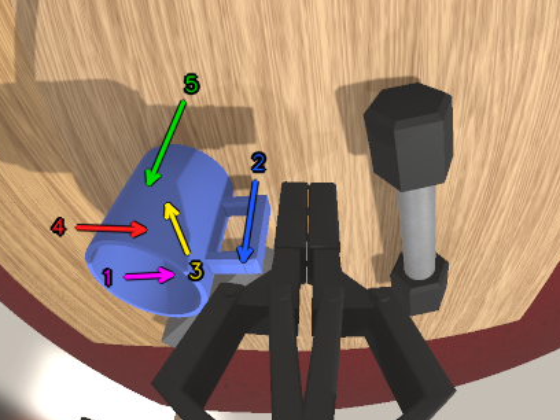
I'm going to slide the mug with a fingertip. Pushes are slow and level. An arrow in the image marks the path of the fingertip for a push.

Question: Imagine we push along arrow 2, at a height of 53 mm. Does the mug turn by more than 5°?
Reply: Yes.
